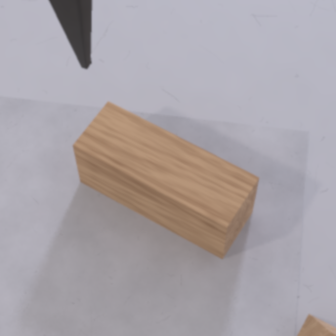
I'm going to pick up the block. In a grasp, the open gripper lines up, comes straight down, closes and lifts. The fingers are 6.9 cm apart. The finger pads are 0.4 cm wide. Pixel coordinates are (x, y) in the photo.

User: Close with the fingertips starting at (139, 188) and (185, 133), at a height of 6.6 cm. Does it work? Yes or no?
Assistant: No
